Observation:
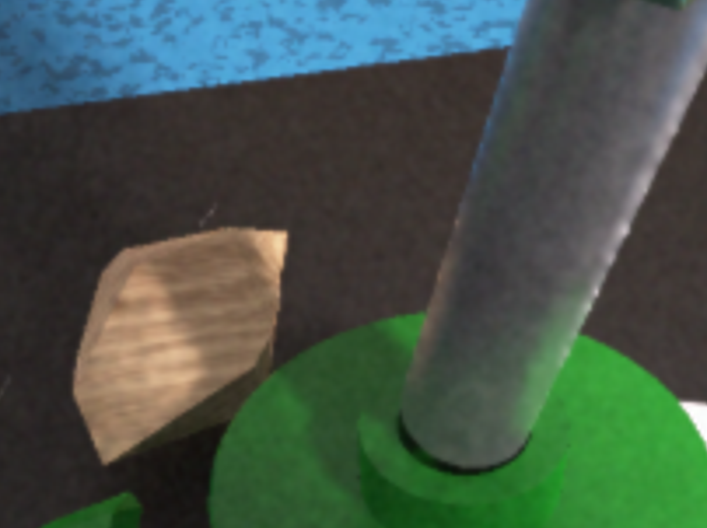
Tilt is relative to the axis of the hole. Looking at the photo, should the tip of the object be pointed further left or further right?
It should be pointed further right.
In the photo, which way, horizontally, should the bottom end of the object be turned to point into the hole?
Right
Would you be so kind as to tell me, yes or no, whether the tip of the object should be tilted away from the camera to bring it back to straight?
No
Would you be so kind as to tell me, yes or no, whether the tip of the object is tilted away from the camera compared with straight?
Yes
